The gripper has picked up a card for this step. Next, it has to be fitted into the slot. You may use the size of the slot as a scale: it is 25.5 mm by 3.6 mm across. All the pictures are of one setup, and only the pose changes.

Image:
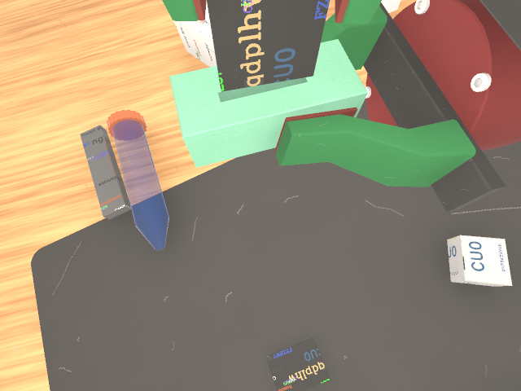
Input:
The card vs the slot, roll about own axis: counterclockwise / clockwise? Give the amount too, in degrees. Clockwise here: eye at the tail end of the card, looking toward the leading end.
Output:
Clockwise, 3°

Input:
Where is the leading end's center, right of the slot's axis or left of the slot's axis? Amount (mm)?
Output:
Right, 1 mm

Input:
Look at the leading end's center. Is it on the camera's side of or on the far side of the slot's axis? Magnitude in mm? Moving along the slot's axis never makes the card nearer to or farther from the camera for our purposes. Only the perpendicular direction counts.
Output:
Camera's side, 4 mm
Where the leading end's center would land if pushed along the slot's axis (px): x=266, y=99

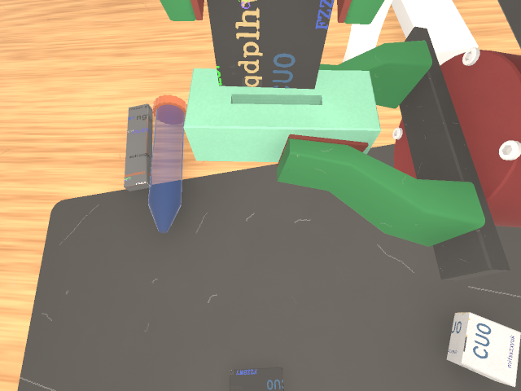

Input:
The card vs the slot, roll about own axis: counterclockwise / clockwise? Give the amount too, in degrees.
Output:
Clockwise, 1°

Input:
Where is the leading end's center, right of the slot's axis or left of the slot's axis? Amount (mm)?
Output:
Left, 3 mm

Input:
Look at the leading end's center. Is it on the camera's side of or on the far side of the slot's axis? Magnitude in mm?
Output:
Camera's side, 2 mm
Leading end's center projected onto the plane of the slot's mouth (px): x=266, y=105

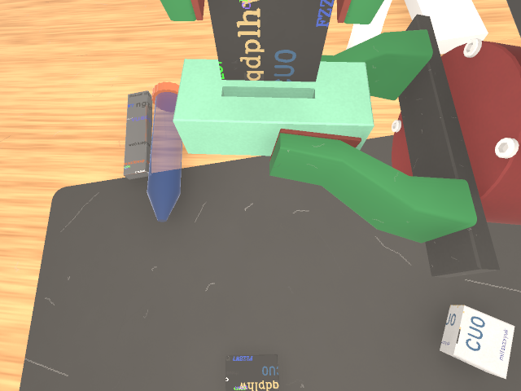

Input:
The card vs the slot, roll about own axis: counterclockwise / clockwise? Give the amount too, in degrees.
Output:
0°

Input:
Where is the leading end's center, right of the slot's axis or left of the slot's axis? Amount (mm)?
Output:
0 mm

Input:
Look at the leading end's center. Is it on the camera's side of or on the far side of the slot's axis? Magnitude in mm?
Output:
0 mm
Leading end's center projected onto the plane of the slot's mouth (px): x=268, y=92

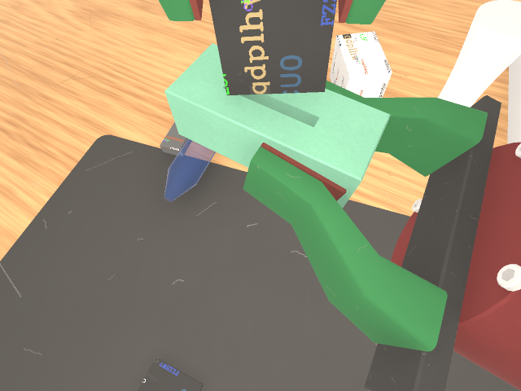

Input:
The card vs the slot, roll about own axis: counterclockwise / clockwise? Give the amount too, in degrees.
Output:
Counterclockwise, 27°

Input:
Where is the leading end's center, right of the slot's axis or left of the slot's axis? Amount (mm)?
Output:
Right, 1 mm

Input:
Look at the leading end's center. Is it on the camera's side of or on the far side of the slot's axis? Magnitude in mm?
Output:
Far side, 2 mm
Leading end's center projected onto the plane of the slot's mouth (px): x=274, y=96

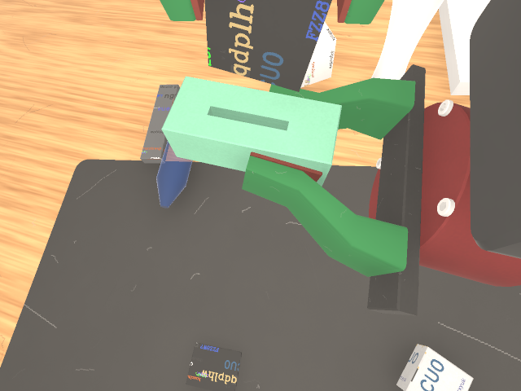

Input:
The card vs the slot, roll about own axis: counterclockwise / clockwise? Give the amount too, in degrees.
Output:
0°

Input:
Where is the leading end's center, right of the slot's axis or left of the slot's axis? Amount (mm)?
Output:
Right, 3 mm

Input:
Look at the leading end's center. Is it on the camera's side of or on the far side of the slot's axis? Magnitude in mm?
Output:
0 mm
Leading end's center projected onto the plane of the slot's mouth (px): x=256, y=117

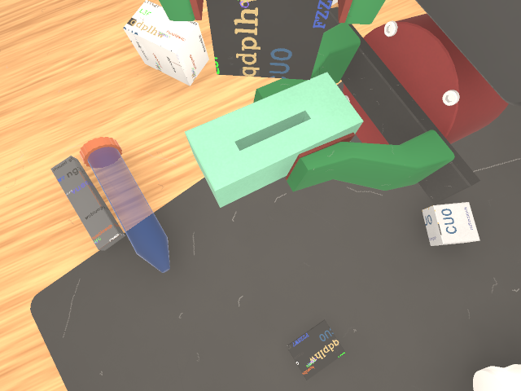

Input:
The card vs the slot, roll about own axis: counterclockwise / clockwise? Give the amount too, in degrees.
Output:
Clockwise, 30°

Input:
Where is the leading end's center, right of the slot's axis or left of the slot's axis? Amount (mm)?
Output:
Left, 4 mm

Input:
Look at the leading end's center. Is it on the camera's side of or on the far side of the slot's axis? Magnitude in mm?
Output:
Far side, 5 mm
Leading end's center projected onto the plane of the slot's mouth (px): x=261, y=115

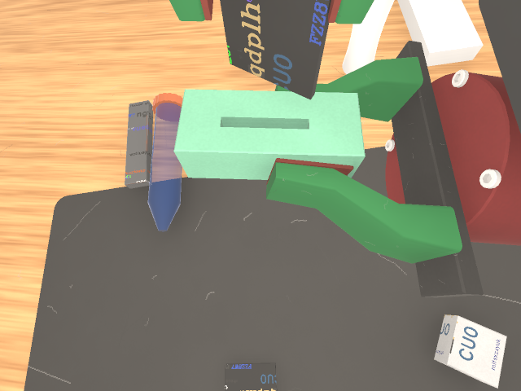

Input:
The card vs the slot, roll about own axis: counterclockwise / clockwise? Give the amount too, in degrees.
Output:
Clockwise, 30°

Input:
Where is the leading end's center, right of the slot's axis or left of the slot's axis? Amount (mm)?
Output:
Right, 1 mm

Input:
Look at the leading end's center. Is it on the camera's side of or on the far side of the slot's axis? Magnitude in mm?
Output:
Far side, 5 mm
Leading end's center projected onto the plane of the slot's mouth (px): x=269, y=108

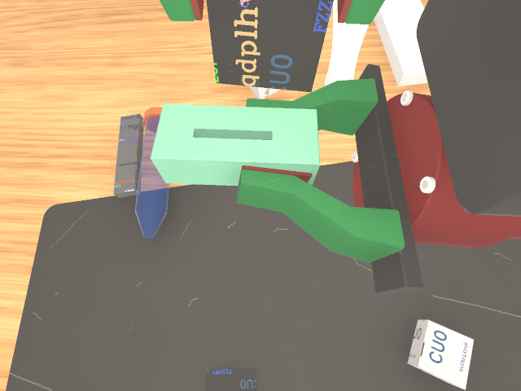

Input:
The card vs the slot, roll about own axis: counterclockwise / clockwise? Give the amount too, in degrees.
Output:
Clockwise, 3°

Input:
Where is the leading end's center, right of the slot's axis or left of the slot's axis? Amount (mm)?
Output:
Right, 9 mm

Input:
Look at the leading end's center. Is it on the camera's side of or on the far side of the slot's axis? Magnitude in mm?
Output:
Camera's side, 2 mm
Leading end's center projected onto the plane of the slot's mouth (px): x=262, y=137
